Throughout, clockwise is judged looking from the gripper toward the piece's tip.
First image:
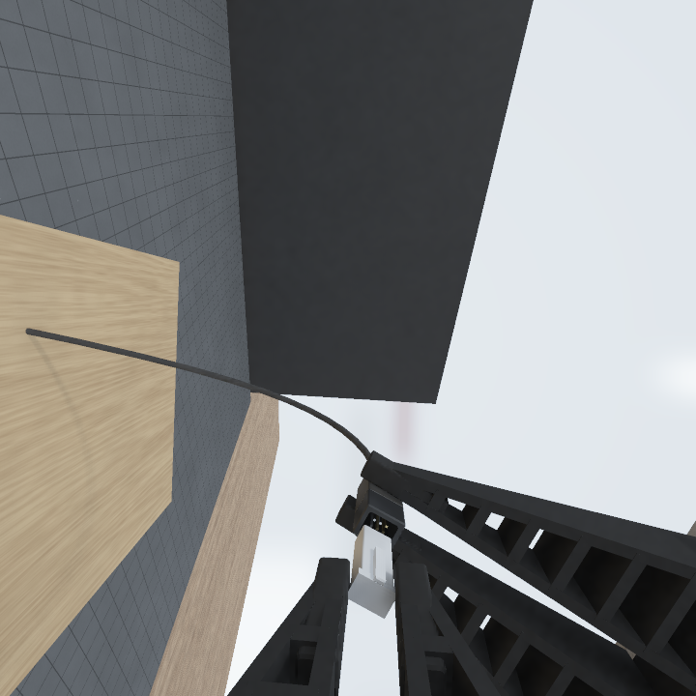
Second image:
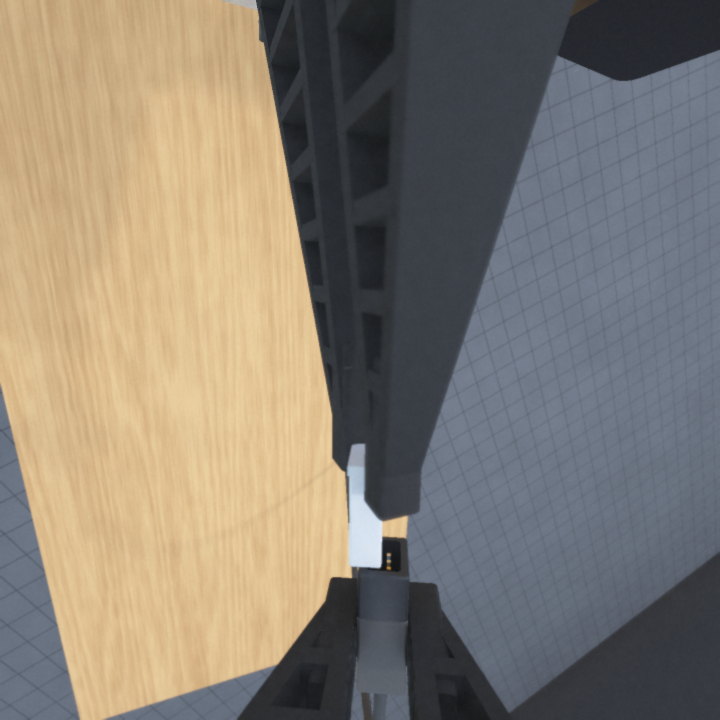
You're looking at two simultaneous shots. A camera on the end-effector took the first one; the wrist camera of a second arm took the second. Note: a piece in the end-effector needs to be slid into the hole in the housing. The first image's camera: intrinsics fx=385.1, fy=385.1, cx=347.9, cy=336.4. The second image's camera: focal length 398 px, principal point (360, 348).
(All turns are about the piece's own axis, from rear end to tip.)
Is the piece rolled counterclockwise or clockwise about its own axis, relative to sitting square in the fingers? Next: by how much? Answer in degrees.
Clockwise, 26°
